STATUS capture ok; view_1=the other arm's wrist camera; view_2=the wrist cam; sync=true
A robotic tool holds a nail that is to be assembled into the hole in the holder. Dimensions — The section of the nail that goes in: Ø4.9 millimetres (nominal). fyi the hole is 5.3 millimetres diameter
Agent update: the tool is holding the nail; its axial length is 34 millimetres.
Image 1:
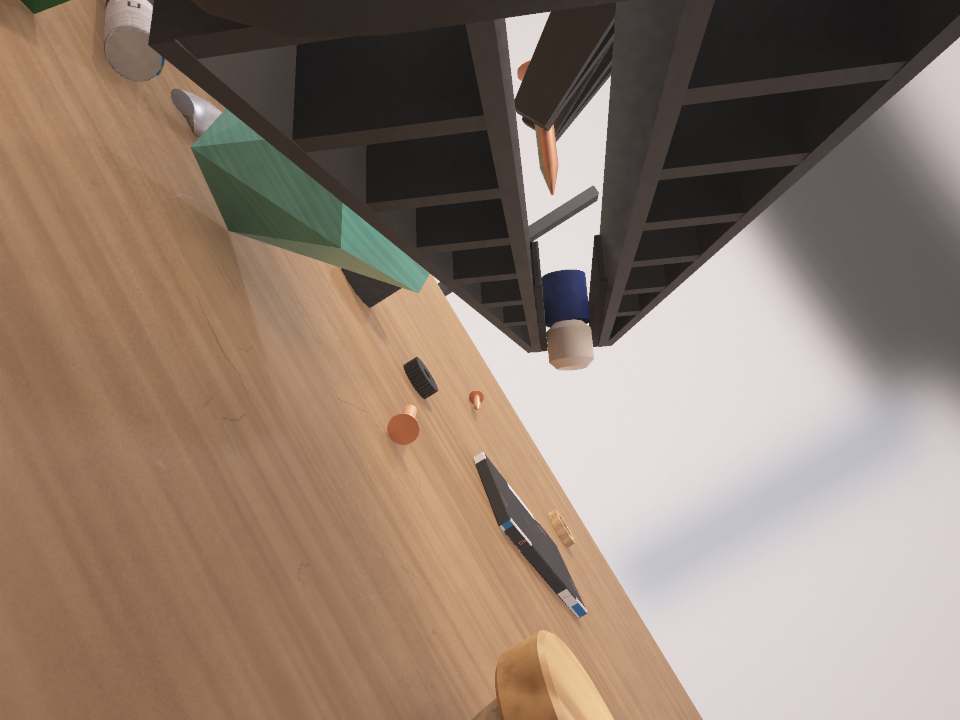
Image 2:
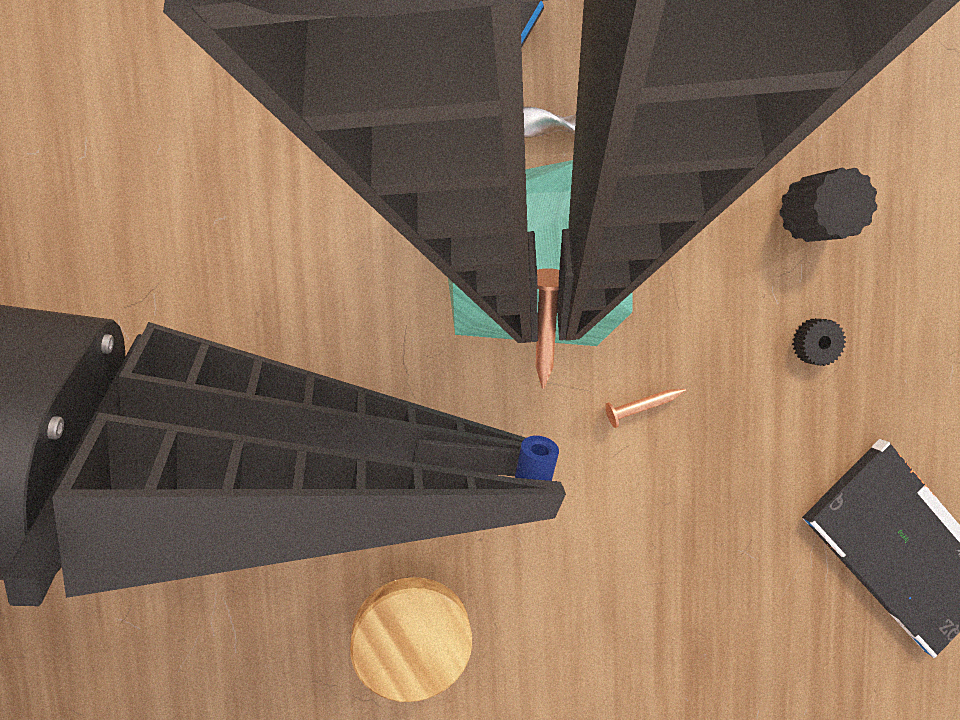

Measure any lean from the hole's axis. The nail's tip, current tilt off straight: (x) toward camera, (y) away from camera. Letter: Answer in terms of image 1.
y
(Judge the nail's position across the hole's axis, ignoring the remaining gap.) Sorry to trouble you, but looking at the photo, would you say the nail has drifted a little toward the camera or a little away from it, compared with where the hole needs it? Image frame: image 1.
toward
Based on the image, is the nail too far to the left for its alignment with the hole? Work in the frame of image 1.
Yes
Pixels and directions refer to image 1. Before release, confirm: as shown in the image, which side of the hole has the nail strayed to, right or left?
Left
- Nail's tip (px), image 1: (552, 194)
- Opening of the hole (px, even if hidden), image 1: (563, 276)
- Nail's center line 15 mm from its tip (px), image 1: (545, 138)
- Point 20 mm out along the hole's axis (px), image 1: (556, 203)
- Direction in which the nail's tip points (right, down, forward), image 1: [0.11, 0.99, -0.05]
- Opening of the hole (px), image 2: (540, 447)
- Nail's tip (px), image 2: (543, 388)
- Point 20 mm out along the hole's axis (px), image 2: (552, 393)
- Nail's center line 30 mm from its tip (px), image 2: (548, 290)
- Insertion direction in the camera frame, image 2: [-0.12, 0.83, 0.54]
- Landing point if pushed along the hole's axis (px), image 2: (530, 446)
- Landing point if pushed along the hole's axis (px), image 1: (560, 273)
